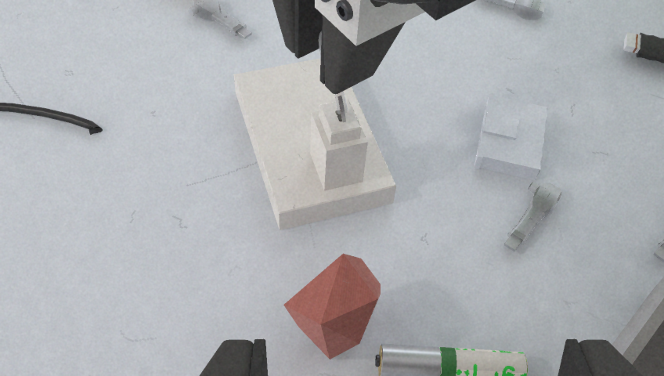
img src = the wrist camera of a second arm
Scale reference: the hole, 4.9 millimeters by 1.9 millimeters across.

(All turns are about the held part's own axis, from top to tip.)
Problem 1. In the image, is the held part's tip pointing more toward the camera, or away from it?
away

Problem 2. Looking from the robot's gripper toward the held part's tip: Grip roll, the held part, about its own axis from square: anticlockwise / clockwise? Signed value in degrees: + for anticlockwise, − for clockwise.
-31

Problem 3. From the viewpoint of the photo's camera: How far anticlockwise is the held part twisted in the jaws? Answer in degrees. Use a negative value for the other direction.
-31

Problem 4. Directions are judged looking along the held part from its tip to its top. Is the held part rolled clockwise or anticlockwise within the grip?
anticlockwise
